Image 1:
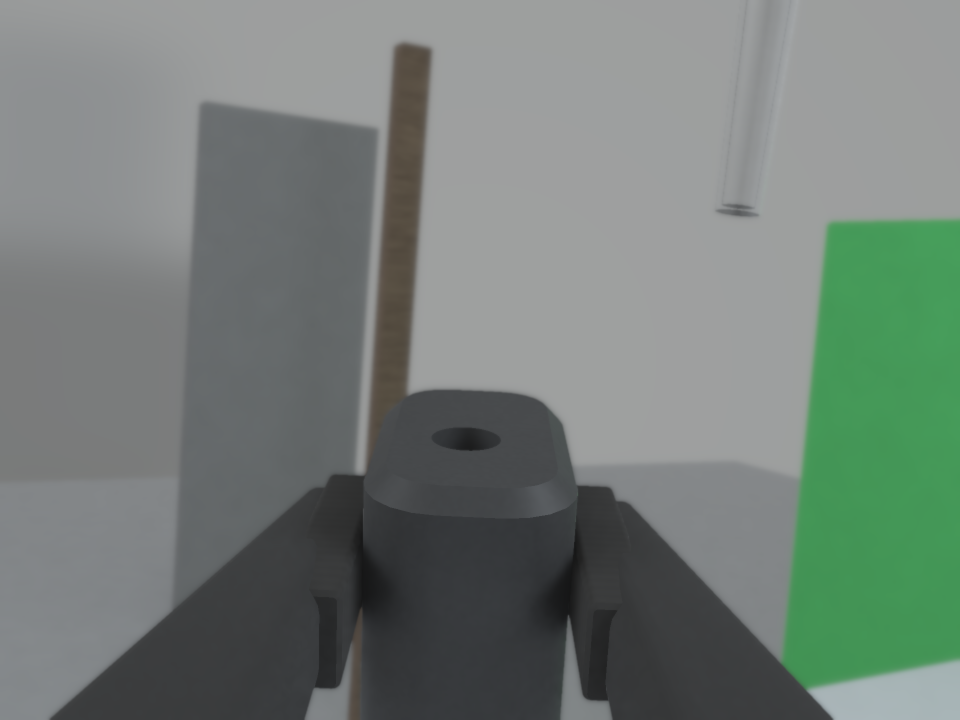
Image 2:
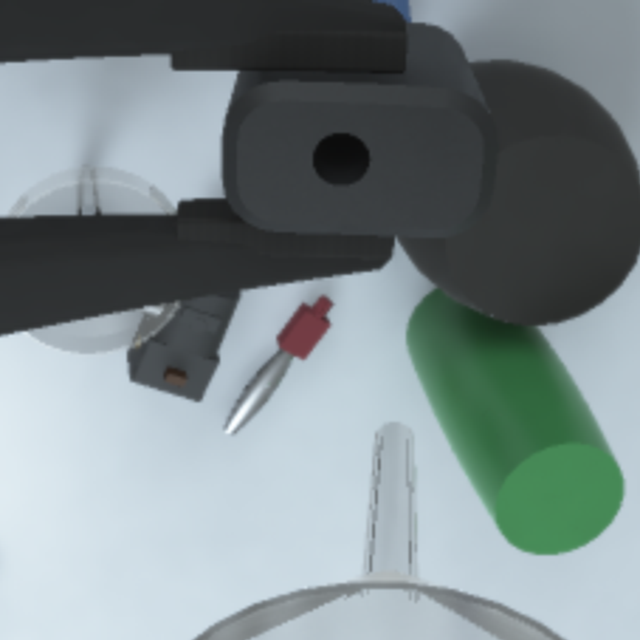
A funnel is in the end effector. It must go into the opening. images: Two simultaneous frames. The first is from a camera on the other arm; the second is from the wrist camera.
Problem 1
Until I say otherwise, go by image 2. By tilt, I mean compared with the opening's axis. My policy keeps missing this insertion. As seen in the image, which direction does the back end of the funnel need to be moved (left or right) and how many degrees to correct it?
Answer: Right, 3.2 degrees
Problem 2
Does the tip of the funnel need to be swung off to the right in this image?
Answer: No.
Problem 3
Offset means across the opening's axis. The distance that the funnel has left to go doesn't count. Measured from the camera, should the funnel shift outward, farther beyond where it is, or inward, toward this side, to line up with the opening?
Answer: Inward
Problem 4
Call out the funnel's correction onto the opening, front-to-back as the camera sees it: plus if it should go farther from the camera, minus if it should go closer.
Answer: -32.5 mm
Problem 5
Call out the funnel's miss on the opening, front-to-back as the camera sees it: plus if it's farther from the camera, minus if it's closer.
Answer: +32.5 mm
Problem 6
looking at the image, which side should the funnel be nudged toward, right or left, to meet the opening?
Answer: left
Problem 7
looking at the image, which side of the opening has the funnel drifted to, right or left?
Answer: right
